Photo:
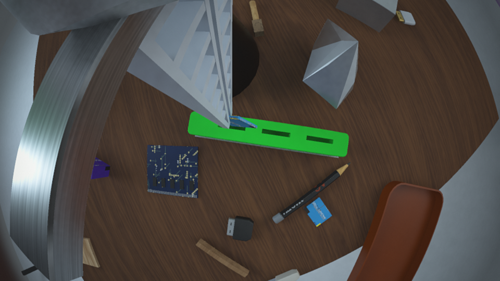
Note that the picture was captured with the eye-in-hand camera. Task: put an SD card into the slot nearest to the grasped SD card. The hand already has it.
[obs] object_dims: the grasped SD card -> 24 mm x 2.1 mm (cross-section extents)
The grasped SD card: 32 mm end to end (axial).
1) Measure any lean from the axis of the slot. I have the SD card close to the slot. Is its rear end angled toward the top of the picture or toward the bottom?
Top
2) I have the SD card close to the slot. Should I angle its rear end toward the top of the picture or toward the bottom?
Bottom
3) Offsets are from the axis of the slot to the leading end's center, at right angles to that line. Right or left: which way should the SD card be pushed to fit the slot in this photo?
It should be pushed to the left.
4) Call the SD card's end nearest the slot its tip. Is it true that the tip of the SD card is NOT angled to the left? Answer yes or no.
yes
